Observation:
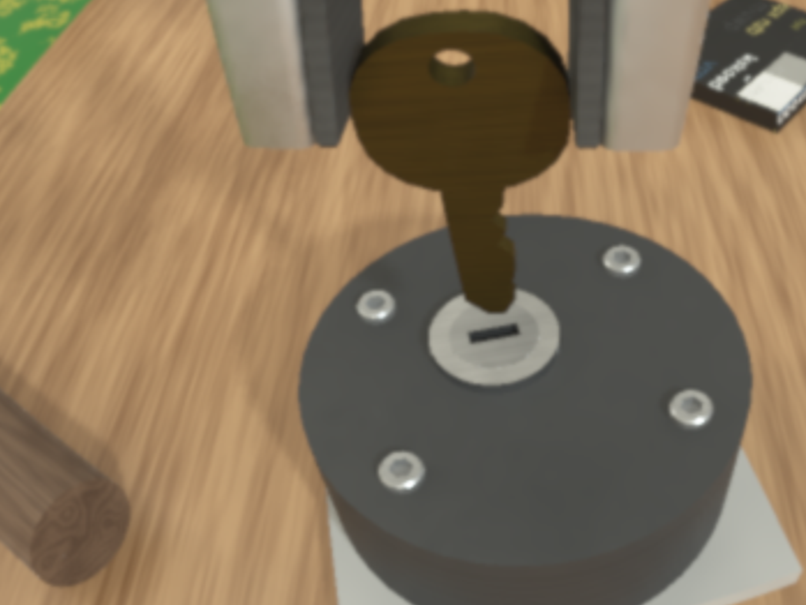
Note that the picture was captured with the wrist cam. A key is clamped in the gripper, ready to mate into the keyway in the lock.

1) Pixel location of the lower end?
(497, 306)

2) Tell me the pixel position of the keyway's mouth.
(494, 333)

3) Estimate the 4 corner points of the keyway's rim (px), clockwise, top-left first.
(467, 332), (517, 322), (520, 334), (470, 344)

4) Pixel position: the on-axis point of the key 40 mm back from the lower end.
(450, 42)

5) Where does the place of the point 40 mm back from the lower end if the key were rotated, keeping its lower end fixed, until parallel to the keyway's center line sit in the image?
(472, 3)

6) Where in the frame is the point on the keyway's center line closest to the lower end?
(485, 237)

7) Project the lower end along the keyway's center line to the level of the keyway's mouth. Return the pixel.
(505, 400)

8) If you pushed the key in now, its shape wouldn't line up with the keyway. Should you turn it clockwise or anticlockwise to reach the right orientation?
Turn it anticlockwise.

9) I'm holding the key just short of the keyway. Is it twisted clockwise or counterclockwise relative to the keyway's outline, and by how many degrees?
Clockwise, 13.0 degrees.

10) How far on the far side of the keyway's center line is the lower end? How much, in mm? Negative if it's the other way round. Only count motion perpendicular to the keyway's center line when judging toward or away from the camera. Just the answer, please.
-12.3

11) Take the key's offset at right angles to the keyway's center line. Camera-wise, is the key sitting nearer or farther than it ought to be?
nearer

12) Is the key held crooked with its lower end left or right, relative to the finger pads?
right

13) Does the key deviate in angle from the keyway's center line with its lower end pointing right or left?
right

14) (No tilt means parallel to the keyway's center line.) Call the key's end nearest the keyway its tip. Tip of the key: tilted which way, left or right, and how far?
3.2° to the right

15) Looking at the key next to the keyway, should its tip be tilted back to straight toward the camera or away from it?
Its tip should be tilted back toward the camera.
